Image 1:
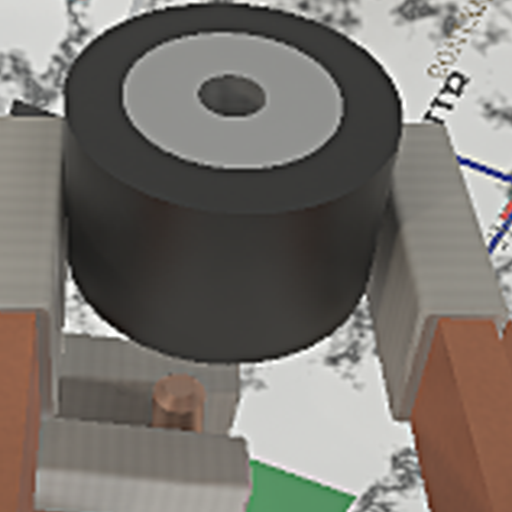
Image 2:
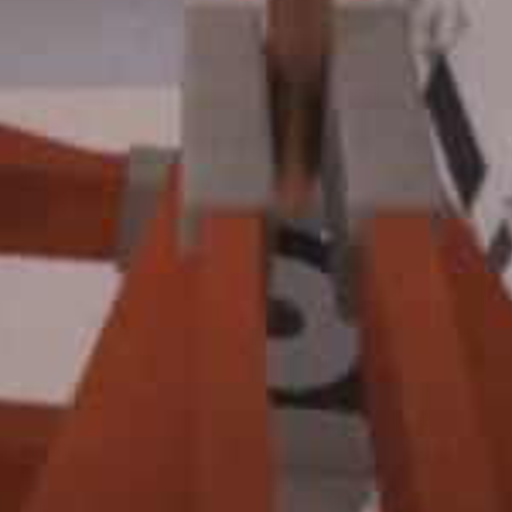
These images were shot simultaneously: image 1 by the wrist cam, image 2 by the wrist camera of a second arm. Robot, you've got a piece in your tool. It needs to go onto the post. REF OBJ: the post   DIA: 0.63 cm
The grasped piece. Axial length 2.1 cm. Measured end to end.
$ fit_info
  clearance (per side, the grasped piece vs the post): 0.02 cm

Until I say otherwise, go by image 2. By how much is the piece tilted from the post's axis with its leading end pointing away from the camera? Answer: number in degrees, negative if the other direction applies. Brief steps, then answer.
Leading end at (277, 317)
10 mm back along its center line: (264, 373)
If it were straight, that would be at (274, 373)
The difference has a component of 1.5 px toward the camera
At about 6.46 px/mm, that's 1.5 / 6.46 = 0.2 mm
Its tail end leans asin(0.2 / 10) = 1° that way, so its leading end points away from the camera
Answer: 1

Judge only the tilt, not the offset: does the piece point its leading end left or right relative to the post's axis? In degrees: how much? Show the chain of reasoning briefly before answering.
Leading end at (277, 317)
10 mm back along its center line: (264, 373)
If it were straight, that would be at (274, 373)
The difference has a component of 9.3 px left
At about 8.07 px/mm, that's 9.3 / 8.07 = 1.2 mm
Its tail end leans asin(1.2 / 10) = 7° that way, so its leading end points right
Answer: Right, 7 deg

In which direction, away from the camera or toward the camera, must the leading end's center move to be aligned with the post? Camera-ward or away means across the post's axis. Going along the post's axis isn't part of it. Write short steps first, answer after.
Image 2: leading end at (277, 317), post at (287, 202)
Image 1: leading end at (217, 248), post at (180, 385)
Let g be the gap along the axis, d the offset away from image 2's camera, and s the offset to the right in image 2
s ≈ -0.4 mm
In image 2 it looks 13.7 mm out along the axis: 0.74 g - 0.67 d = 13.7
In image 1 it looks 2.9 mm across the axis (right is positive): 0.98 d - 0.2 s = 2.9
Solving: g = 21.1 mm, d = 2.9 mm
Answer: Toward
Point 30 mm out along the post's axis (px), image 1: (195, 182)
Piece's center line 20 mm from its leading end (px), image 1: (231, 106)
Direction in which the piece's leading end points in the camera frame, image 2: [0.12, -0.84, -0.53]
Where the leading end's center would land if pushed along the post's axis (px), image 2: (285, 183)
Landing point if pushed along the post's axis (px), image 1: (204, 385)
